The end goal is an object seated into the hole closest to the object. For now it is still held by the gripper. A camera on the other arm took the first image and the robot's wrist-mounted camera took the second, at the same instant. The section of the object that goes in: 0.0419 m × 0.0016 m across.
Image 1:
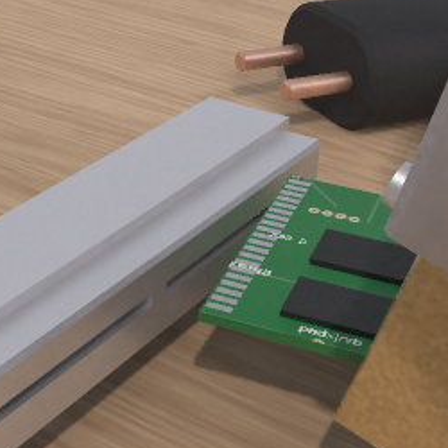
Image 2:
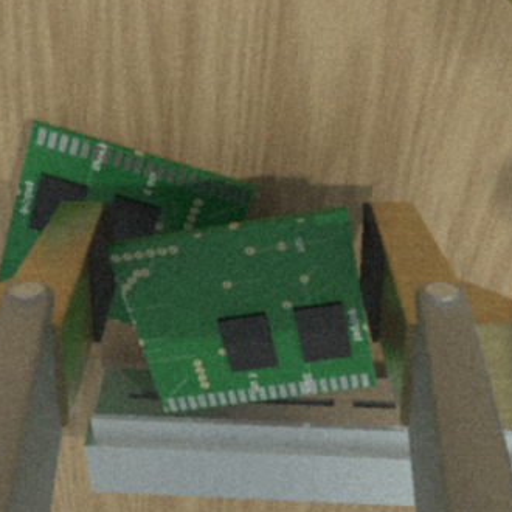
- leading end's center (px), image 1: (247, 241)
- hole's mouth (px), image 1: (239, 233)
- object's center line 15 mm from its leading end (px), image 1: (349, 265)
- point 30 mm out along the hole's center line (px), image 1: (425, 292)
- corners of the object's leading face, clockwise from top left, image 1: (288, 175), (287, 184), (198, 319), (198, 310)
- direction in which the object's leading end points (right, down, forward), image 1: [-0.91, -0.23, 0.34]
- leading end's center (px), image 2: (269, 397)
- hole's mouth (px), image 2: (230, 398)
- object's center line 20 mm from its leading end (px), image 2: (250, 324)
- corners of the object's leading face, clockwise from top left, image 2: (167, 407), (374, 380), (375, 386), (167, 413)
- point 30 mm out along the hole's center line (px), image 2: (228, 292)
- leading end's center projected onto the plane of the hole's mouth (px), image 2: (269, 415)
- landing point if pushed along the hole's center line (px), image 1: (214, 230)
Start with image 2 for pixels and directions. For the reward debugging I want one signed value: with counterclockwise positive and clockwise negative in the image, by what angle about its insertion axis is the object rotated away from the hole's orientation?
3°
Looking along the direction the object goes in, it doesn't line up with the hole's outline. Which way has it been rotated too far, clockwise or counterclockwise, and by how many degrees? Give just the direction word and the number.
counterclockwise 3
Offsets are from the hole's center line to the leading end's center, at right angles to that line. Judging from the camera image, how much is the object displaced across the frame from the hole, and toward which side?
7.9 mm toward the right
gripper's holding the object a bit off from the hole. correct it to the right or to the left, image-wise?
to the left
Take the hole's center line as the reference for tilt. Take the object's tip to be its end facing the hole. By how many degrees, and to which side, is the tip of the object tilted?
11° to the right
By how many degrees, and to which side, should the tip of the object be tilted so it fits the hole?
11° to the left
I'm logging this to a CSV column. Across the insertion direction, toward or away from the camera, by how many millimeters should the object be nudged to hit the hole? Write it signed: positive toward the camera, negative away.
-4.3
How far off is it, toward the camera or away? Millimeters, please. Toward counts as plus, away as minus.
+4.3 mm
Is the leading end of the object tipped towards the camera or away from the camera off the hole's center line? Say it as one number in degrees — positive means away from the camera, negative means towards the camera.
-2
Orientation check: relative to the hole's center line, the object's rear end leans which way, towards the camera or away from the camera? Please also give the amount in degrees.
2° away
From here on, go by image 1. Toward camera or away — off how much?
9.0 mm toward the camera.
